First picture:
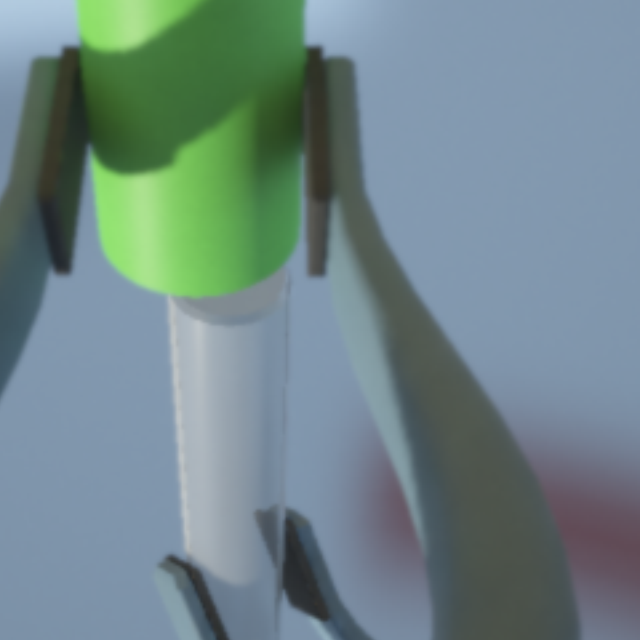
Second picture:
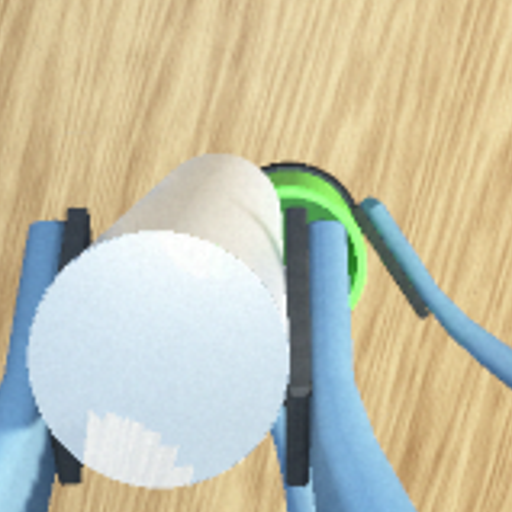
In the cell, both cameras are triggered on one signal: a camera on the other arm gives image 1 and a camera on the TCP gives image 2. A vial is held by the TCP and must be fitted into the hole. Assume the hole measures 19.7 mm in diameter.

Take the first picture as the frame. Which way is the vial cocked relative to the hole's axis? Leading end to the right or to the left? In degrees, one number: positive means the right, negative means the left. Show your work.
Leading end at (229, 276)
50 mm back along its center line: (233, 504)
If it were straight, that would be at (235, 499)
The difference has a component of 2.0 px to the left
At about 6.31 px/mm, that's 2.0 / 6.31 = 0.3 mm
Its rear end leans asin(0.3 / 50) = 0° that way
So: 0

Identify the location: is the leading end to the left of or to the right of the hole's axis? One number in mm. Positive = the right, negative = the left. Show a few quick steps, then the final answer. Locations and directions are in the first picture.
Leading end at (229, 276), hole at (200, 228)
Gap along the axis ≈ 19.2 mm
Pushed straight in, it lands at (226, 161)
Its miss has a component of 28.5 px to the right
Scale that way ≈ 8.6 px/mm
Offset = 28.5 / 8.6 = 3.3 mm
So: 3.3

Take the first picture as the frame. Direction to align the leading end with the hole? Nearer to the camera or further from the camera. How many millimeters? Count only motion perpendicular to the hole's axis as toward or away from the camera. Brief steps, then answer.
Leading end at (229, 276), hole at (200, 228)
Gap along the axis ≈ 19.2 mm
Pushed straight in, it lands at (226, 161)
Its miss has a component of 65.9 px further from the camera
Scale that way ≈ 5.53 px/mm
Offset = 65.9 / 5.53 = 11.9 mm
So: Nearer, 11.9 mm

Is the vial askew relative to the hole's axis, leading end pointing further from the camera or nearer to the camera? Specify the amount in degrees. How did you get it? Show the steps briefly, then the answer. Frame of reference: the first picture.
Leading end at (229, 276)
50 mm back along its center line: (233, 504)
If it were straight, that would be at (235, 499)
The difference has a component of 5.0 px nearer to the camera
At about 5.03 px/mm, that's 5.0 / 5.03 = 1.0 mm
Its rear end leans asin(1.0 / 50) = 1° that way, so its leading end points further from the camera
So: Further, 1°
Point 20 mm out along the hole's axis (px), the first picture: (205, 348)
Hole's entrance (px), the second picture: (287, 265)
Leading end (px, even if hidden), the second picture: (217, 215)
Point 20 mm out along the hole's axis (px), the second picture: (287, 282)
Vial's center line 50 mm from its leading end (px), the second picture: (197, 264)
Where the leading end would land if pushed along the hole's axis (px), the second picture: (224, 204)

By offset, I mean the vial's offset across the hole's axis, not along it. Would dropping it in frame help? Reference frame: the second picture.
Yes

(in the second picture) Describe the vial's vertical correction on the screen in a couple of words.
Move it down

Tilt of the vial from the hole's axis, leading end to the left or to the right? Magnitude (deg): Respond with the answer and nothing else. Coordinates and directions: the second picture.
Left, 1°
